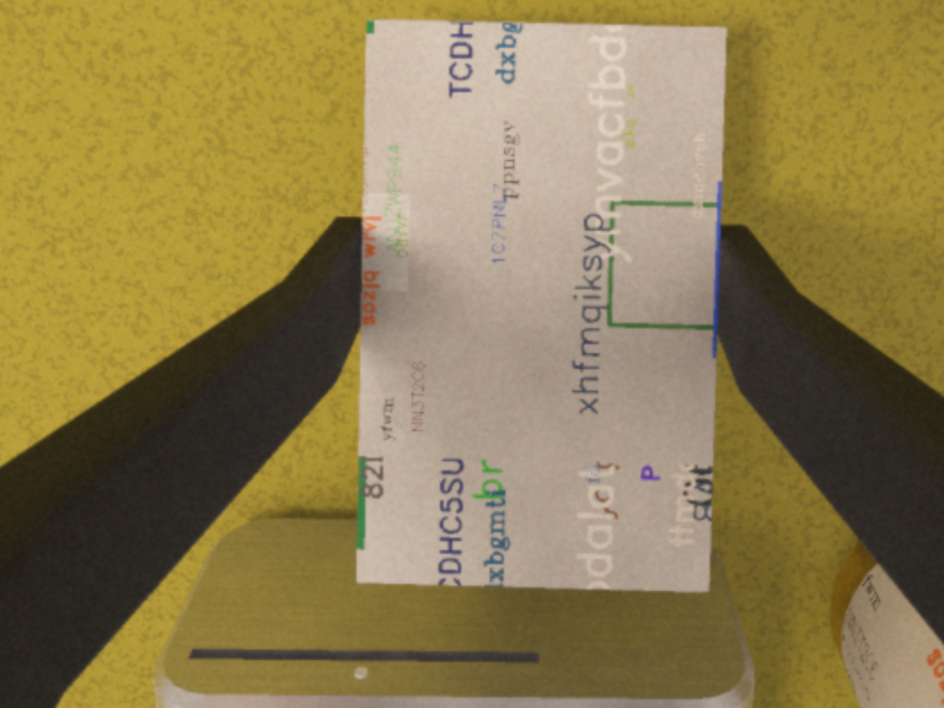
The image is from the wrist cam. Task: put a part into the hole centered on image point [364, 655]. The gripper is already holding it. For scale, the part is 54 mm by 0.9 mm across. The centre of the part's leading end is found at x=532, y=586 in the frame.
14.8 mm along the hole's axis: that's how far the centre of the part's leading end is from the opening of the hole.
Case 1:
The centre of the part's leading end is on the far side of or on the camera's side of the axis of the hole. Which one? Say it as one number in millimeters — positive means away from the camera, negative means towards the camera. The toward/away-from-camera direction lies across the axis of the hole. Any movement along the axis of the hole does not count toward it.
-4.1
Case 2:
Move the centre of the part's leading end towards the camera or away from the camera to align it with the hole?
Away
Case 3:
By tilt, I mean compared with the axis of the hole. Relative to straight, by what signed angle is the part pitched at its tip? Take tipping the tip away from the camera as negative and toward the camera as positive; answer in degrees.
+15°
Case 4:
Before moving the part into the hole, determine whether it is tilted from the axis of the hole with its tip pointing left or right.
Left
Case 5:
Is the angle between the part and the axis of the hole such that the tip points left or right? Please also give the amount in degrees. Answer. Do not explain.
Left, 2°
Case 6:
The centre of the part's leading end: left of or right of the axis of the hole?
Right
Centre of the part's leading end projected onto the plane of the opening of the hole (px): x=530, y=666
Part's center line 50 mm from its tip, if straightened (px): x=538, y=281
